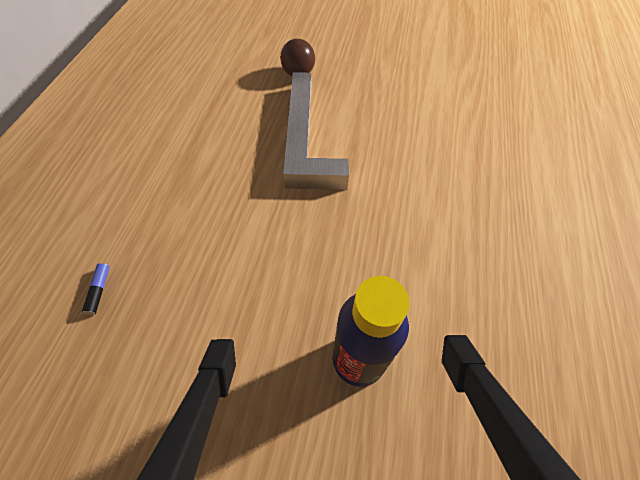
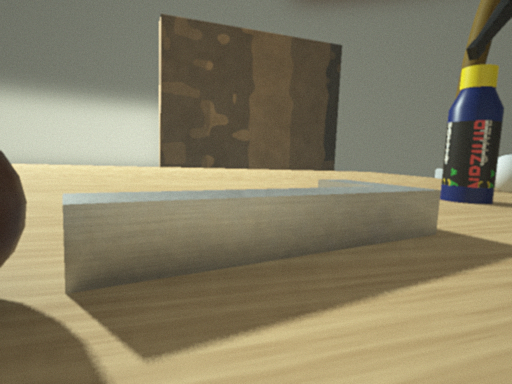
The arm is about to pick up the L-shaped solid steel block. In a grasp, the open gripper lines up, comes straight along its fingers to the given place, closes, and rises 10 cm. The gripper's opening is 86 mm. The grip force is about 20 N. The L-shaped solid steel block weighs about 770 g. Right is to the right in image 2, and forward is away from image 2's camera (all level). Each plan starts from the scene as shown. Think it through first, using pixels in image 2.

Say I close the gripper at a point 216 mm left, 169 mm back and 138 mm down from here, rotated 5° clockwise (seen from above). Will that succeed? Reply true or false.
Open fingertips: (266, 206) and (408, 251)
Their height above the table: 9 mm
Way in: clear.
The fingers overlap it by 27 mm from their tips.
Width at the pads: 22 mm
Once gripped, the pads press on it head-on.
Weight: about 770 g
Center of mass: (313, 214)
The pads can hold that.
Answer: true

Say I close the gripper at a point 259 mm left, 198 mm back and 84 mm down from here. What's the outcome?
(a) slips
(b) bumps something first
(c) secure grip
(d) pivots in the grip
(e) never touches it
Open fingertips: (162, 86) and (292, 18)
Their height above the table: 63 mm
Way in: clear.
Between the pads: nothing. They close 48 mm to the side of it.
Answer: e
